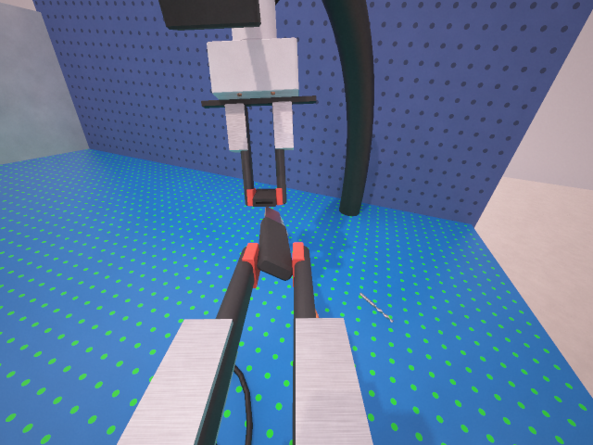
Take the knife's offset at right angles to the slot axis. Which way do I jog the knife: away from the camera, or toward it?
toward
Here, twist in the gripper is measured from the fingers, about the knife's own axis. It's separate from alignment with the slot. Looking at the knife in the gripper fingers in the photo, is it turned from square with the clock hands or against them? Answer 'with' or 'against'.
with
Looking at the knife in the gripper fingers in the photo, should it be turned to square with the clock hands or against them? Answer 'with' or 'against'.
against
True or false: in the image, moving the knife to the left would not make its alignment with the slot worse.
True
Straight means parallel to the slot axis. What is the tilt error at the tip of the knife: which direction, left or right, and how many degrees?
Left, 4°
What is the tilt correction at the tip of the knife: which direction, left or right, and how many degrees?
Right, 4°
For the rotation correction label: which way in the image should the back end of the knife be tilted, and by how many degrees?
Left, 4°
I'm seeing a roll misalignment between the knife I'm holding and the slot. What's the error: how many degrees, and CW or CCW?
32° CW
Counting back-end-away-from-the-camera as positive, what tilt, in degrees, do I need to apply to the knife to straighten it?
7 degrees
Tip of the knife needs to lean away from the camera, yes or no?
No
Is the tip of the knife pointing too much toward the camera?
No
